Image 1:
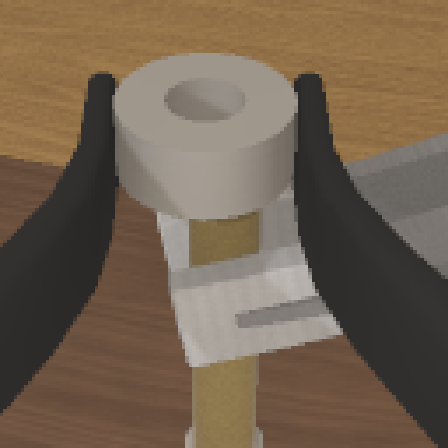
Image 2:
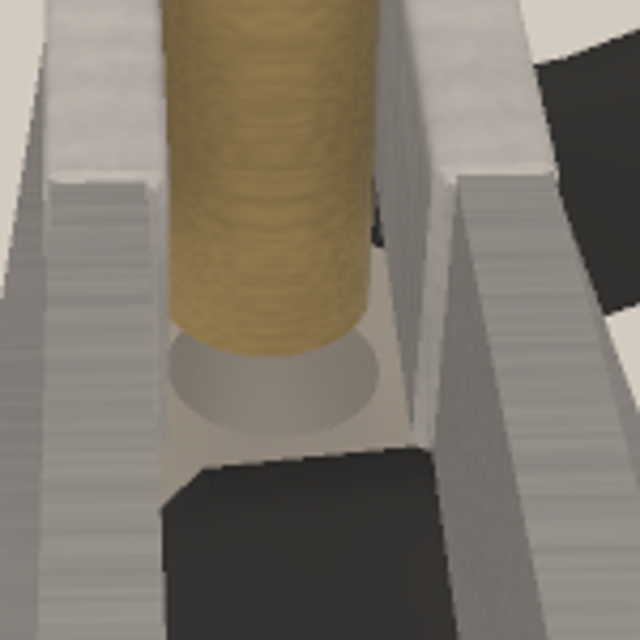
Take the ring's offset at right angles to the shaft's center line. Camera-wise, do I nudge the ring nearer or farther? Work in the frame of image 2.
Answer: nearer
